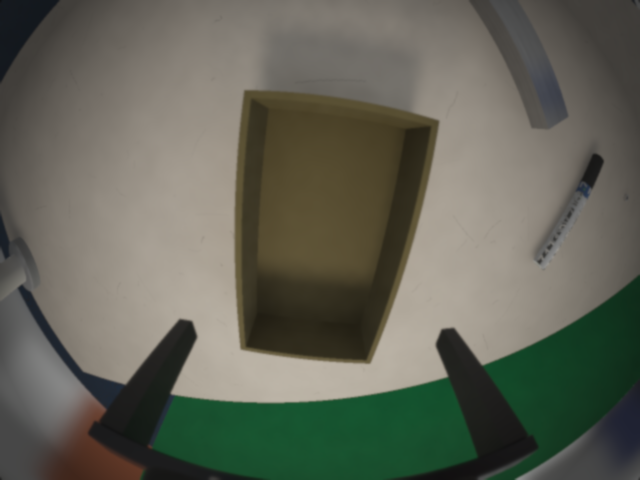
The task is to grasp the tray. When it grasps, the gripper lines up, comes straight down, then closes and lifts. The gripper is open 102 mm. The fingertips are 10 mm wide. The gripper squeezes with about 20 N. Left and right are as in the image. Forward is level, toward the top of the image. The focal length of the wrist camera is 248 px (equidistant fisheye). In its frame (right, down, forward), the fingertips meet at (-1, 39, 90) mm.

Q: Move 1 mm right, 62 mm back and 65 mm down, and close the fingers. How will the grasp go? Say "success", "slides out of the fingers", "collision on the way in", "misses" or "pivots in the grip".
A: collision on the way in
